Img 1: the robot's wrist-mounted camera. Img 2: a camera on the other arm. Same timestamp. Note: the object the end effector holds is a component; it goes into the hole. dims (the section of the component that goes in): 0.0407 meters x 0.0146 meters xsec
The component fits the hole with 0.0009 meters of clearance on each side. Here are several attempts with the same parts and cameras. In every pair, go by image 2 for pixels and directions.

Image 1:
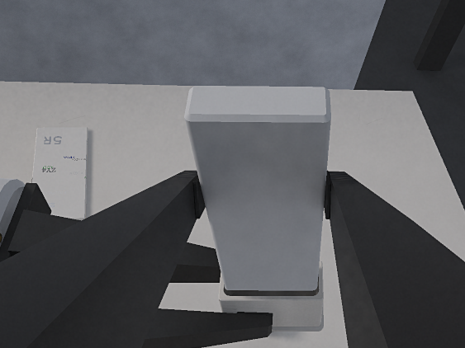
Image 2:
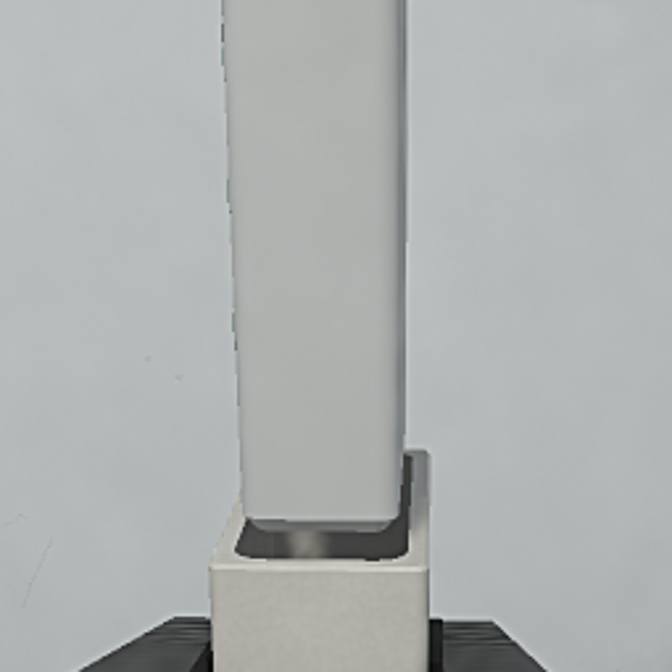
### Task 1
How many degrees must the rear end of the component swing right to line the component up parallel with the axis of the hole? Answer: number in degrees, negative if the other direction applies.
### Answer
0.0
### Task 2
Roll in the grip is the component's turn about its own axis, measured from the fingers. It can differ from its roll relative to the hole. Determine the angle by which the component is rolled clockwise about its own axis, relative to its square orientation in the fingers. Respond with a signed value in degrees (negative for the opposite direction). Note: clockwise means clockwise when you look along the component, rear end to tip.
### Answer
0.0
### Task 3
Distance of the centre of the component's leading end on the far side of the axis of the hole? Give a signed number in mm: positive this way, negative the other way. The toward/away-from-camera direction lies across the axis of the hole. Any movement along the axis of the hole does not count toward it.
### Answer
0.0

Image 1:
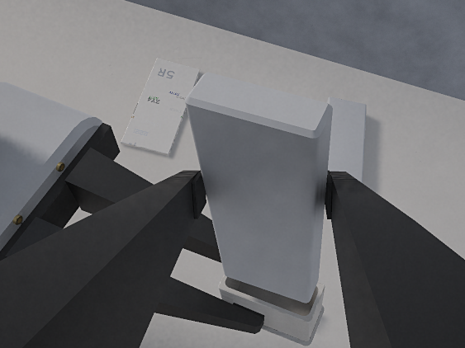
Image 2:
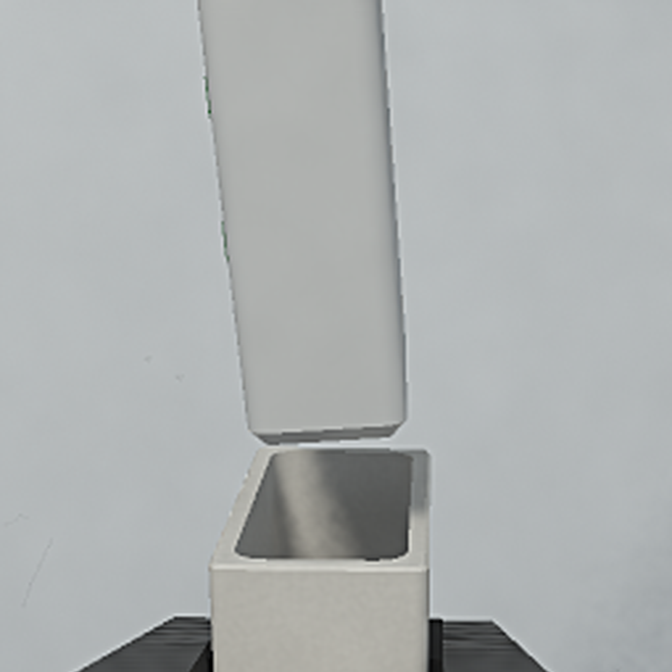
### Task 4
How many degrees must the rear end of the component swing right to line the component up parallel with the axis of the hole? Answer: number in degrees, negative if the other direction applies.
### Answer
4.4
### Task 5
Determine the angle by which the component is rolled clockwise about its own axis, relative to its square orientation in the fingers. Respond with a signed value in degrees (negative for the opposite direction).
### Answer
20.5
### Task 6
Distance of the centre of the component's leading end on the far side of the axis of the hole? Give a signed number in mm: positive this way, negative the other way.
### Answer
0.3
